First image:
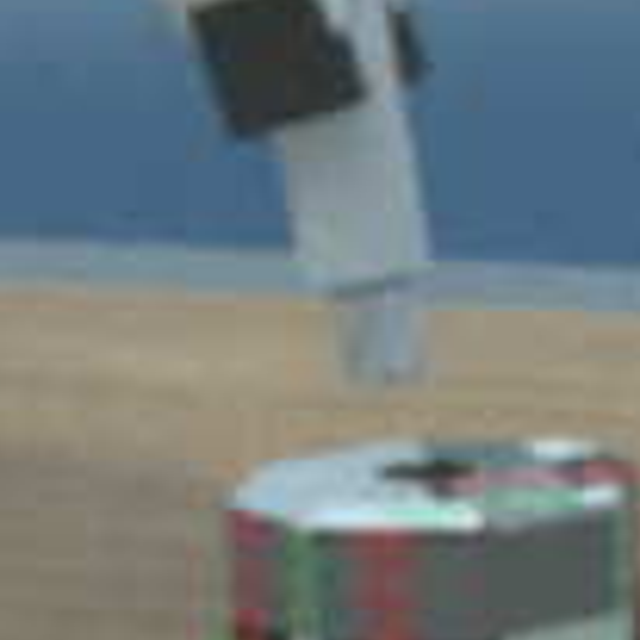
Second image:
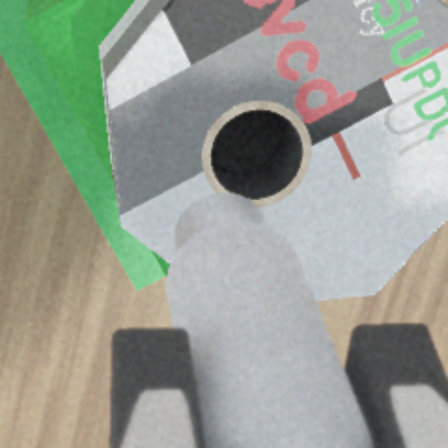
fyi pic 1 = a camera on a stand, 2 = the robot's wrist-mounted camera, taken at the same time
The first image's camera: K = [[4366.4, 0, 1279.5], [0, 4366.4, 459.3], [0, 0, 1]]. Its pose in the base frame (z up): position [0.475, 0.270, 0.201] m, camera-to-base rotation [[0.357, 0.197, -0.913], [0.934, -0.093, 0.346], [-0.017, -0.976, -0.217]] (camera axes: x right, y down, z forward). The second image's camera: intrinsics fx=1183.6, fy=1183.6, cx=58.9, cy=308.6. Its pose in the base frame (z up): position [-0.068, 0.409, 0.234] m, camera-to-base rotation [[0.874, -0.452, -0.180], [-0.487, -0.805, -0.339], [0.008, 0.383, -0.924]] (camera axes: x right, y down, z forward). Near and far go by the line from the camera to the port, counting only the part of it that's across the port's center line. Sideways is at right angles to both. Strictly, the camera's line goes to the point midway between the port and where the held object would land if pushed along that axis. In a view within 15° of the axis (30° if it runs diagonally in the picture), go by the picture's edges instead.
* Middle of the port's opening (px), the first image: (429, 471)
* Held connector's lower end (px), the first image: (388, 382)
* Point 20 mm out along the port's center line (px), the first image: (420, 315)
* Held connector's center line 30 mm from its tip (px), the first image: (345, 148)
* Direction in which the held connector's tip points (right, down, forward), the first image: [0.14, 0.97, 0.20]
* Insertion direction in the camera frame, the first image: [0.02, 0.98, 0.22]
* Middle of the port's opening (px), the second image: (256, 155)
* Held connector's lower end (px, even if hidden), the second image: (218, 229)
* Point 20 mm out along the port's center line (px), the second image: (284, 200)
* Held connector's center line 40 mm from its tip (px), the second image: (270, 410)
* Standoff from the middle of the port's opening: 10.2 mm
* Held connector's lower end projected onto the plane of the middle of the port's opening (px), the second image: (208, 205)
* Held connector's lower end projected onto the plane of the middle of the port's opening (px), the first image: (393, 460)
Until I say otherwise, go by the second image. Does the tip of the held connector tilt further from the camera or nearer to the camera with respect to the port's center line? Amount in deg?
Nearer, 6°
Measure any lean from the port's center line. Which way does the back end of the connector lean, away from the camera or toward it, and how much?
Away from the camera, 6 degrees.
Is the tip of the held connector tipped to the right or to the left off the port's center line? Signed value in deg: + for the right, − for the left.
3
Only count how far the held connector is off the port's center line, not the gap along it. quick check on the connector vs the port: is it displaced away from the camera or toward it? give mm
away from the camera, 3.2 mm
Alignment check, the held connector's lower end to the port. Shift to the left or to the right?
Right
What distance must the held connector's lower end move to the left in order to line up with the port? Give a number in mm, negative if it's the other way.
-8.5
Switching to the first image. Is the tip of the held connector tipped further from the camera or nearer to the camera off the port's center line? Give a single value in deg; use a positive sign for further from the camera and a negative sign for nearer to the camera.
-2
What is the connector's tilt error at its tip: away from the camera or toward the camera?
The tip is off by 2° toward the camera.
